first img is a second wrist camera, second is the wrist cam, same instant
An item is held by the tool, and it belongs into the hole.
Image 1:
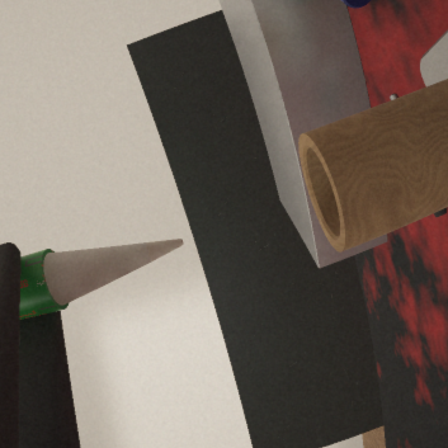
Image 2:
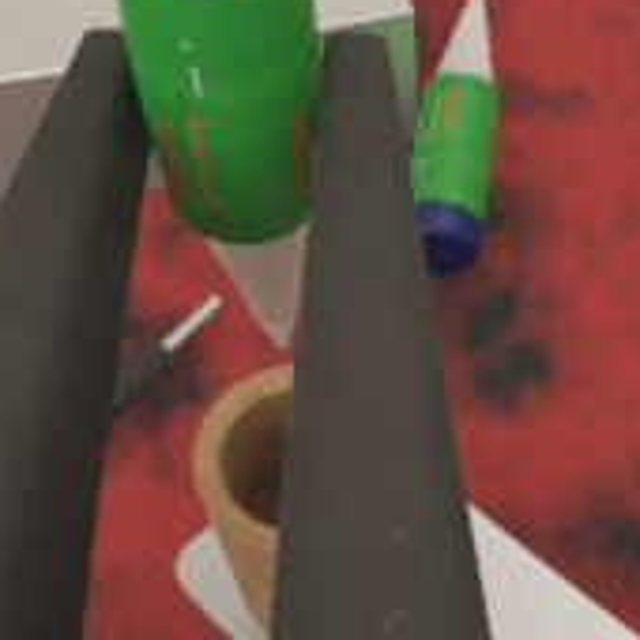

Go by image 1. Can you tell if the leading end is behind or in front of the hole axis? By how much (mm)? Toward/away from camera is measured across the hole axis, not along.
2 mm in front
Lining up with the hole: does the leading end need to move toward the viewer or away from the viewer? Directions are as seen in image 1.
Away
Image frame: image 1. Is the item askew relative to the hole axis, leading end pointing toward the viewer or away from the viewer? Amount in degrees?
0°
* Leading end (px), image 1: [182, 241]
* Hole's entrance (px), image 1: [321, 192]
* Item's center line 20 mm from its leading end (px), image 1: [115, 262]
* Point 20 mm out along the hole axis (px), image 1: [254, 216]
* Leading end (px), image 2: [282, 342]
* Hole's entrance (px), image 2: [301, 456]
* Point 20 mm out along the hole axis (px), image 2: [289, 402]
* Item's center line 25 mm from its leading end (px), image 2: [261, 241]
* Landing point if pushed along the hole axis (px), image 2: [308, 464]
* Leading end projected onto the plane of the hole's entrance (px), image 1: [322, 193]
